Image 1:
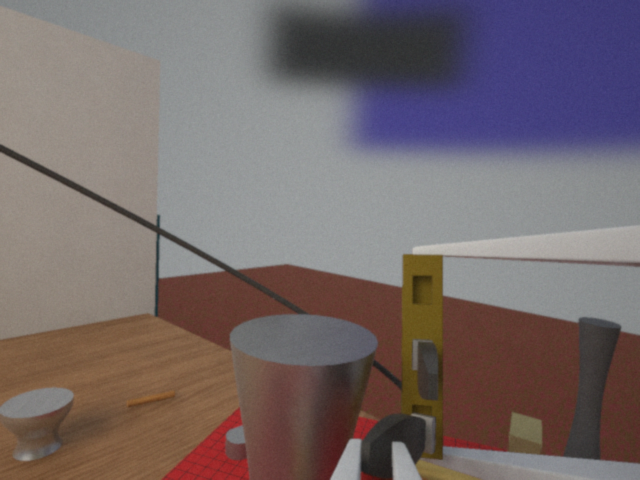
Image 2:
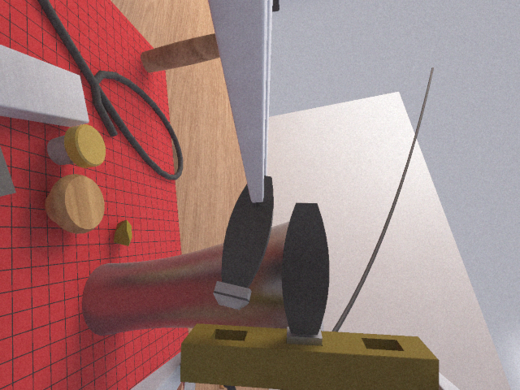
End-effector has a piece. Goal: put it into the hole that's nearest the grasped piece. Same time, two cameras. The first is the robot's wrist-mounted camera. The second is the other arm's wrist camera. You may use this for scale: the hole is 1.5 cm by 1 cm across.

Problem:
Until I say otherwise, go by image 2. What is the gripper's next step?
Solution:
Tilt the piece's tail end 14° to the left and 21° nearer to the camera, pivoting on its leading end. Move the piece 2 mm further from the camera. Then push it straight in.
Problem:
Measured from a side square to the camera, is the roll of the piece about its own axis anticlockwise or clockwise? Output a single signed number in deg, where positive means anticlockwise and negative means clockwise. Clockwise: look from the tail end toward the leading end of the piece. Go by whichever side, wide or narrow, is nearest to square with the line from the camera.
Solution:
-10
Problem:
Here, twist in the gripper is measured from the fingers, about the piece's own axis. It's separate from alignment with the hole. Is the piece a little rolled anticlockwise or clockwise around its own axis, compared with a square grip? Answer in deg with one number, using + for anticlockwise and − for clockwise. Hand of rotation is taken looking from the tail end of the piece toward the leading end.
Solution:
-4
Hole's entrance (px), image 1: (421, 420)
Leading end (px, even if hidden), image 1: (427, 430)
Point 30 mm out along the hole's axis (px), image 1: (426, 446)
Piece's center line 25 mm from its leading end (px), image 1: (408, 438)
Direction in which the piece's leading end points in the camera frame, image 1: [0.54, 0.26, 0.80]
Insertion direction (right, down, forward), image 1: [0.18, 0.09, 0.98]
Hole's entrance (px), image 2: (229, 334)
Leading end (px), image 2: (229, 307)
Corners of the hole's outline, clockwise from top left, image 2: (215, 329), (247, 330), (244, 341), (209, 338)
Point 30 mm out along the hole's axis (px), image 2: (230, 266)
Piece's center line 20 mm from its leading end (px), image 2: (240, 262)
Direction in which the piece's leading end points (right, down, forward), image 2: [-0.23, 0.90, -0.38]
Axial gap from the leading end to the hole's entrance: 13 mm
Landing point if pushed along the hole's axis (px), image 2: (228, 336)
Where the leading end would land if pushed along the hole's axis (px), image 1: (425, 420)
